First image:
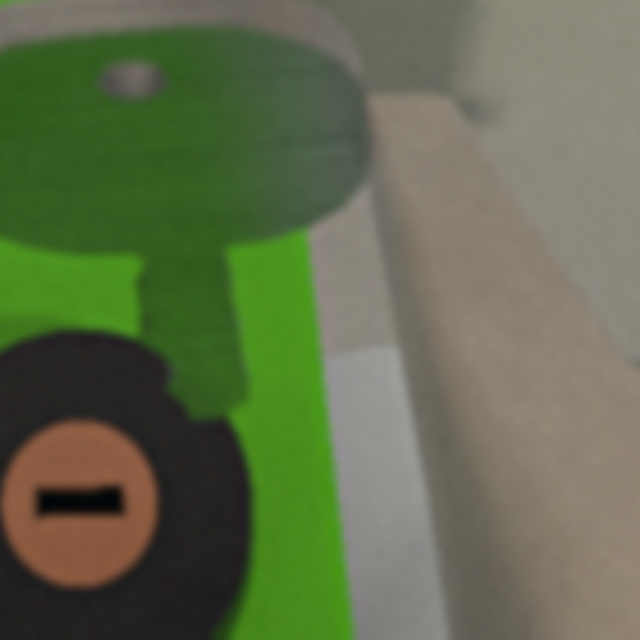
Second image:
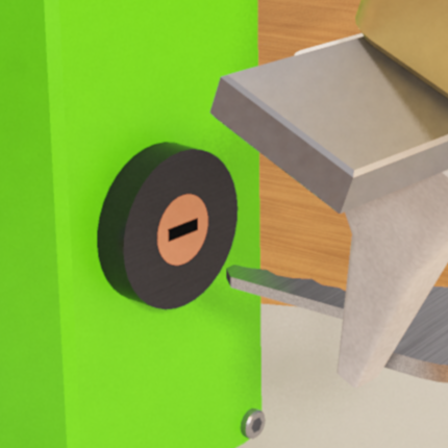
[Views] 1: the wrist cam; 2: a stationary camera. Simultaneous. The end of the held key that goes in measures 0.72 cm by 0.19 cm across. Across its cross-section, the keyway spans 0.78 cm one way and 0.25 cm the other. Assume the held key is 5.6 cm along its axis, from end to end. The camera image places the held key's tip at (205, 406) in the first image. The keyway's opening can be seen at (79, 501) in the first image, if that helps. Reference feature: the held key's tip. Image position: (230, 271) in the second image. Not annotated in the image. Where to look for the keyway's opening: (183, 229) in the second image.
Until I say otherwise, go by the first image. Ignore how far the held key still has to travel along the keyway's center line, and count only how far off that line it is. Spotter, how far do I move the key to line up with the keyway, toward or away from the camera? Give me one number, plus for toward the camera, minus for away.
-1.5 mm
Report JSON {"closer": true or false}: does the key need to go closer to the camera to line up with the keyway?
{"closer": false}
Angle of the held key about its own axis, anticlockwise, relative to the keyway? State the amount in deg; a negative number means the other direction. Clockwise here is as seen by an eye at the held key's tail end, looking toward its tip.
0
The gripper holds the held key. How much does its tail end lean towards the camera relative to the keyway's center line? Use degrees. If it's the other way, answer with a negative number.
-1
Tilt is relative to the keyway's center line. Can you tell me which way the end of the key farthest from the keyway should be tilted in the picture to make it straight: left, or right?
Right
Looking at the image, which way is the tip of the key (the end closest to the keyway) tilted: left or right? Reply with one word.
right
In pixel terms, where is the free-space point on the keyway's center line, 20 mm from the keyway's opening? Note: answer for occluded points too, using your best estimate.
(63, 407)
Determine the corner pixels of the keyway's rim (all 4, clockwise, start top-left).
(33, 487), (124, 485), (125, 515), (33, 518)
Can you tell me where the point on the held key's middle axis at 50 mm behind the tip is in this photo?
(132, 62)
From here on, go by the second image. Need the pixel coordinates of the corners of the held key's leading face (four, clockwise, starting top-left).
(226, 268), (233, 264), (234, 274), (226, 278)
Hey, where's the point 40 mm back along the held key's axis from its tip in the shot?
(433, 328)
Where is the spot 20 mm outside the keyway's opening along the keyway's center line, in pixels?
(266, 255)
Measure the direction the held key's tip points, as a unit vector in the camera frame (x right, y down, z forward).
[-0.83, -0.18, 0.53]
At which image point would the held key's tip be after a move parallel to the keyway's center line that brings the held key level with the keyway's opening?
(139, 242)
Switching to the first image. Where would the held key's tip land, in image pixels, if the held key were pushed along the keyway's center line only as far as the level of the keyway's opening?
(208, 508)
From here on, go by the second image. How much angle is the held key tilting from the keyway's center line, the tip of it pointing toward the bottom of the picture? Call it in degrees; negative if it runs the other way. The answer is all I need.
2
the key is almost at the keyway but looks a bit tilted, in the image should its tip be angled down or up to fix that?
its tip should be angled up.
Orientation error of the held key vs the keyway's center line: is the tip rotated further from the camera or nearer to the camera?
Nearer
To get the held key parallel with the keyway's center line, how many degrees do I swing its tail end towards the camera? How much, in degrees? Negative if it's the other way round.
4
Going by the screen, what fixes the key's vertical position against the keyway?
Bring it higher
